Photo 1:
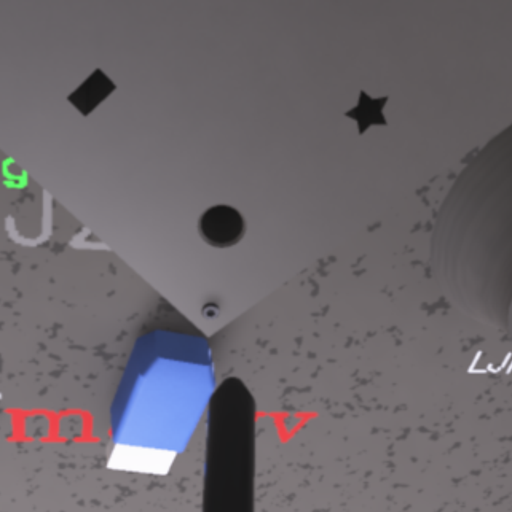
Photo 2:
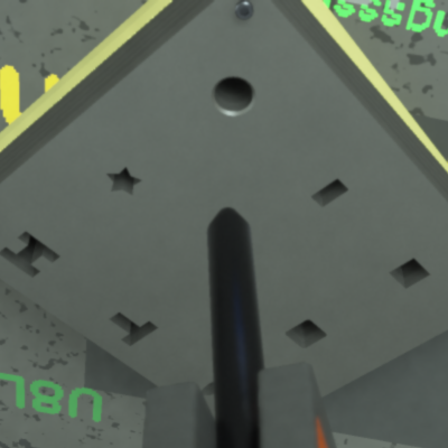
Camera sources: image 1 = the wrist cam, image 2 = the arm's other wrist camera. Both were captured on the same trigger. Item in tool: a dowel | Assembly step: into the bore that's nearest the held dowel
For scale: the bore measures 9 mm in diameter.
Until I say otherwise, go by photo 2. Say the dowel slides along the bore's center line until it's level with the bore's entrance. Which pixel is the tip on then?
(229, 85)

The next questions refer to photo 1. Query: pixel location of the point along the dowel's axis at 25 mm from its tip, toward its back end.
(228, 488)

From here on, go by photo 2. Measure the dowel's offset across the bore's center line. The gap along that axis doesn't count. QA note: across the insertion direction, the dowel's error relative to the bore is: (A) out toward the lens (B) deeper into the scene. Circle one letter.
A

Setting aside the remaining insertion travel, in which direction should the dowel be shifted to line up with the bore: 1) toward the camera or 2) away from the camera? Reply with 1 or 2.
2

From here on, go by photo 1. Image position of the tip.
(232, 385)

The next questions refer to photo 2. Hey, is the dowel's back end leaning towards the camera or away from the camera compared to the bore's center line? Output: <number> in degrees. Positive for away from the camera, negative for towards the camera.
-1

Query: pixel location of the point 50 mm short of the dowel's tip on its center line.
(242, 415)

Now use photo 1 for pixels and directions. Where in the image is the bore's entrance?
(222, 226)

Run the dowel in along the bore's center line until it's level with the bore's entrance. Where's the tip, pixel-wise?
(226, 237)

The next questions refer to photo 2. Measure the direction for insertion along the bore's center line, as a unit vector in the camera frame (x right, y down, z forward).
[-0.02, -0.72, 0.69]

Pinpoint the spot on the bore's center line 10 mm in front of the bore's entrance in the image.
(233, 120)

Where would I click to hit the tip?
(227, 215)

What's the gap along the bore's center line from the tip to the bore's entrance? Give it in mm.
47.5 mm

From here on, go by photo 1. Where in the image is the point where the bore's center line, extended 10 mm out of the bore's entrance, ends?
(223, 253)

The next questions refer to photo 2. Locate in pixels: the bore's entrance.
(233, 96)

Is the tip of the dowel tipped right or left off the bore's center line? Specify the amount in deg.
Left, 3°

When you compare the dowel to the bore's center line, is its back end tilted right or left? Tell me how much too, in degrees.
Right, 3°

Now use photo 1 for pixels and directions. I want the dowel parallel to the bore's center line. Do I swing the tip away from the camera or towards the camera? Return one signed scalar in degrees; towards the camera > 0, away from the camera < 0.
-1

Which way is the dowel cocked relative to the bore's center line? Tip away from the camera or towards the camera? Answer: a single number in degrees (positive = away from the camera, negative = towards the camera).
-1
